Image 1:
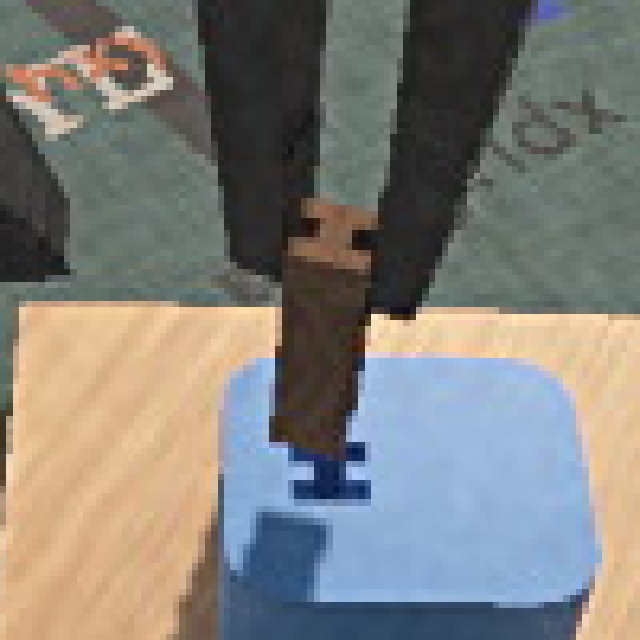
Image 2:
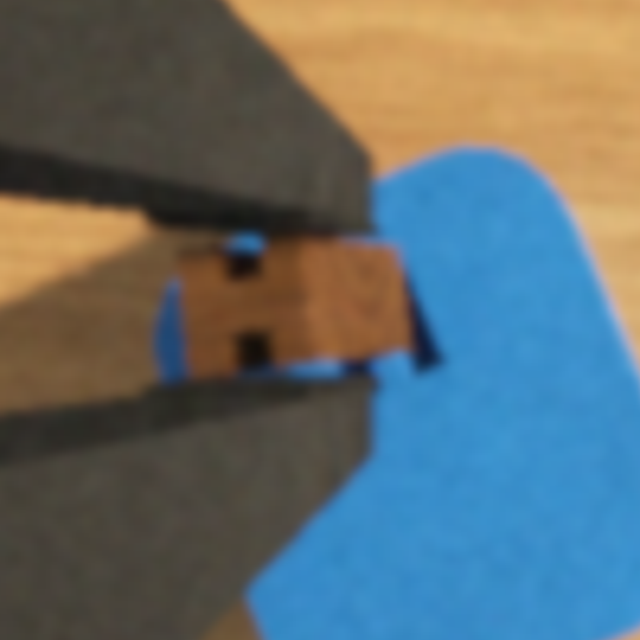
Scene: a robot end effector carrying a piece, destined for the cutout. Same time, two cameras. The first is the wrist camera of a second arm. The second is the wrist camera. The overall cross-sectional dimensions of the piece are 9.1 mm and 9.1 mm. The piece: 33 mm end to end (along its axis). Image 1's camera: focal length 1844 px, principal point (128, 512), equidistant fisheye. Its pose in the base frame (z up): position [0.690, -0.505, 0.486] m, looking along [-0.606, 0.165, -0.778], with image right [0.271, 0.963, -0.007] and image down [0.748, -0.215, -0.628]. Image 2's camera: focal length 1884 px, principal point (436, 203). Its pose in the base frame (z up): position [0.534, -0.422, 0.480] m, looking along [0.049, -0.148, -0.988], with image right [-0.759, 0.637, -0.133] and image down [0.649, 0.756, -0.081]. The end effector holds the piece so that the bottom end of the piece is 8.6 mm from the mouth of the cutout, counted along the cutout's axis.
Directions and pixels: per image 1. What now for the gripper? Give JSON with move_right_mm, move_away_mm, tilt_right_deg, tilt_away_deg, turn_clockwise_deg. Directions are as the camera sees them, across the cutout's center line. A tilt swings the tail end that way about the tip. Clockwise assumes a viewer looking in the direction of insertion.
{"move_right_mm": 2.6, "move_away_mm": -0.3, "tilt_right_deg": -1, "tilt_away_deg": 4, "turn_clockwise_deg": -16}
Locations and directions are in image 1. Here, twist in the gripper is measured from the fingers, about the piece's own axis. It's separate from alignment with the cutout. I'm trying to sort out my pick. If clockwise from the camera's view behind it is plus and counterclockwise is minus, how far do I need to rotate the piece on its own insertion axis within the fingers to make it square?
7°
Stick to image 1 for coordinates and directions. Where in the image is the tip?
(313, 422)
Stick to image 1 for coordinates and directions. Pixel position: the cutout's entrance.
(329, 471)
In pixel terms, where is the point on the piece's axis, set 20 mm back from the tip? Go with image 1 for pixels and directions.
(326, 313)
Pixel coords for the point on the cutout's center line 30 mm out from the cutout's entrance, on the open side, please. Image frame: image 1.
(349, 300)
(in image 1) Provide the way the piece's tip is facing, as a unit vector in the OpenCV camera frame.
[0.01, 0.58, 0.82]
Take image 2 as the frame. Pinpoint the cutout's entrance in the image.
(376, 336)
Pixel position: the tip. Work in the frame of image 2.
(354, 305)
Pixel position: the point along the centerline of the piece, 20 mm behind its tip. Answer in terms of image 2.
(293, 305)
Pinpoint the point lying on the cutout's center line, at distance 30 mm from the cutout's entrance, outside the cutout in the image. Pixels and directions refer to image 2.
(310, 331)
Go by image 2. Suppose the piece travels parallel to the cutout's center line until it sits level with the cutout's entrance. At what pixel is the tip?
(371, 307)
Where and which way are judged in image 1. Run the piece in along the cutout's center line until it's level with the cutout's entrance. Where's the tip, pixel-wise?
(309, 468)
